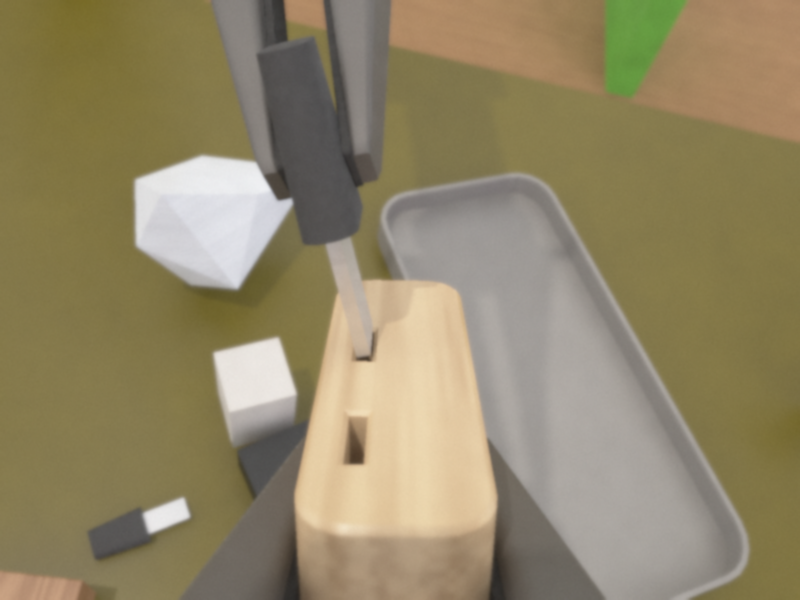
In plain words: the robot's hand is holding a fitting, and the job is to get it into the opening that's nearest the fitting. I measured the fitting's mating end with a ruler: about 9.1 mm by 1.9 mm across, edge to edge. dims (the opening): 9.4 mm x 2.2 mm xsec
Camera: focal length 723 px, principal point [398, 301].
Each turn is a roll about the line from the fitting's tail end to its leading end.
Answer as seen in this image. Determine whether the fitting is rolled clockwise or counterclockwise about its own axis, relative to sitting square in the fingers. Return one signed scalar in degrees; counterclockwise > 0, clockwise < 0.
0
